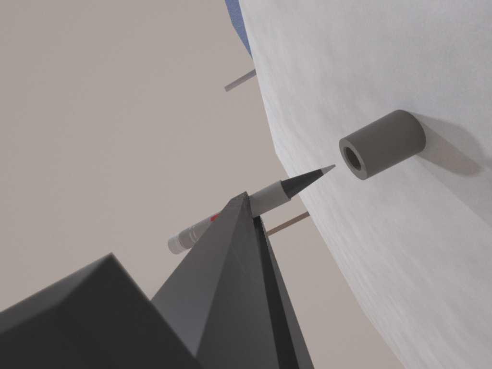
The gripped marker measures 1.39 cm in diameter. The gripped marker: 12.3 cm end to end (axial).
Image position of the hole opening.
(352, 159)
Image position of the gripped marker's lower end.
(335, 165)
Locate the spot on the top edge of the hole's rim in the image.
(345, 148)
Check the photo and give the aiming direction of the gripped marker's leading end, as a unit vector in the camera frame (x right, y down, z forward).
[0.83, -0.45, -0.32]
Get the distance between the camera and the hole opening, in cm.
13.8 cm
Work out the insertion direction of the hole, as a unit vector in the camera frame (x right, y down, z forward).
[0.88, -0.47, -0.11]
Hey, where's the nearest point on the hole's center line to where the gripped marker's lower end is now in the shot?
(336, 167)
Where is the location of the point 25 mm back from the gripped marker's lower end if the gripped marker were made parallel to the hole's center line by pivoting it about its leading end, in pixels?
(294, 186)
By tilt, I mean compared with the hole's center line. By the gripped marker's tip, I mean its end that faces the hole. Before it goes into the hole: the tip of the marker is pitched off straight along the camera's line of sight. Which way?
Toward the lens
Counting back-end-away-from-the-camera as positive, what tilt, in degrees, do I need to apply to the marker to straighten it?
-12 degrees
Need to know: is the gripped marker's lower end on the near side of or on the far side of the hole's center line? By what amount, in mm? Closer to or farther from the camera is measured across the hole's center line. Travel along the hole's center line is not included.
0 mm
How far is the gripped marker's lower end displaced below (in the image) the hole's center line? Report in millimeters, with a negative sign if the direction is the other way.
-1
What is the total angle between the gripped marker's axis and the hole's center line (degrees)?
12°
